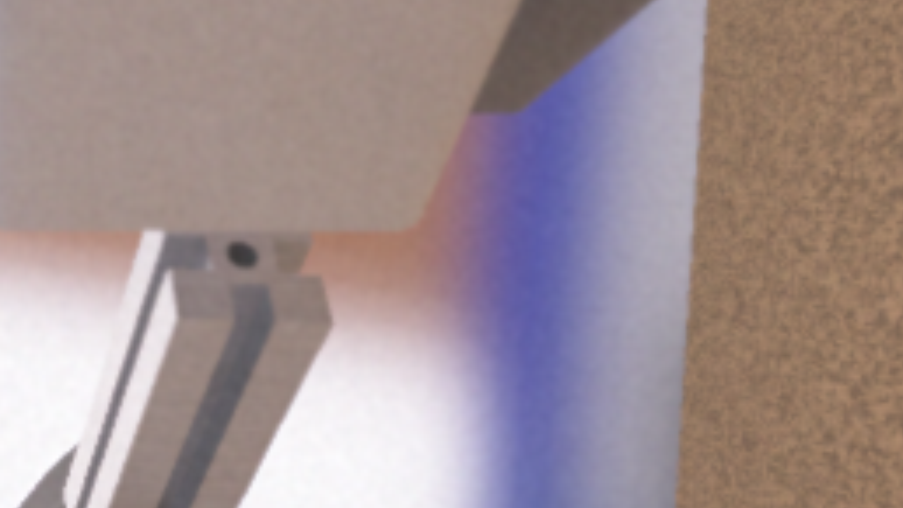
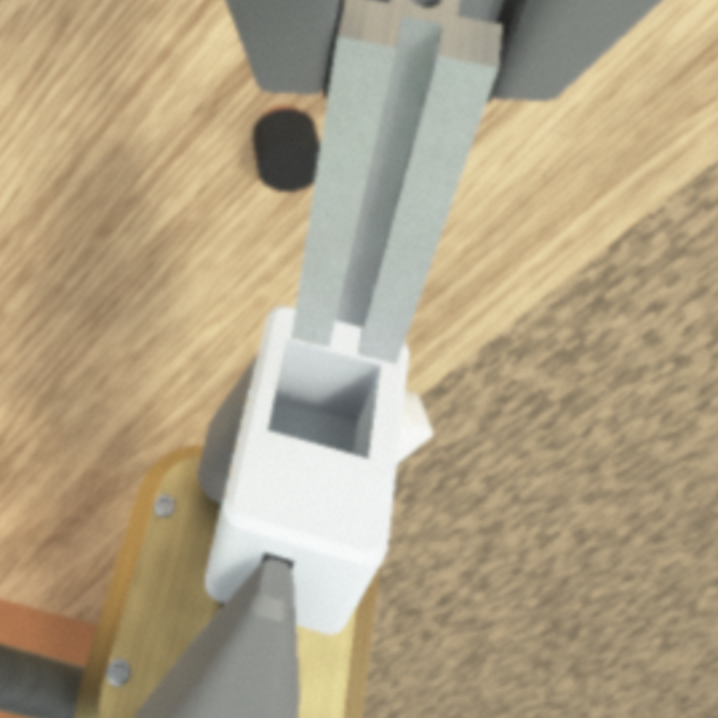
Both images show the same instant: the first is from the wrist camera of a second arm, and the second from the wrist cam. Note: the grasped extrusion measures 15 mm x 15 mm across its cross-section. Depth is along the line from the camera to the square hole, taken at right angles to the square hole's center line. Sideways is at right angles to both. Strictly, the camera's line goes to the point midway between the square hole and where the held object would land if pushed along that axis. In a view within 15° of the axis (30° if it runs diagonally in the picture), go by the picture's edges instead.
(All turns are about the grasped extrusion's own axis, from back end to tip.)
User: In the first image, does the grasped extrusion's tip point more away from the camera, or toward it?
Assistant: toward
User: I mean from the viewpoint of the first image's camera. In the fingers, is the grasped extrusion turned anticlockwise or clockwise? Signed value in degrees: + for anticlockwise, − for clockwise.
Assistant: 13
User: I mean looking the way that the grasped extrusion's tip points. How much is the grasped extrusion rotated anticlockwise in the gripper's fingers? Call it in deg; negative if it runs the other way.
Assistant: -13
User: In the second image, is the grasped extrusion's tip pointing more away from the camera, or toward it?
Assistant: away
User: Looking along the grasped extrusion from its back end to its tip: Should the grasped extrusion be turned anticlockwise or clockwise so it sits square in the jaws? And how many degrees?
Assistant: anticlockwise, 13 deg
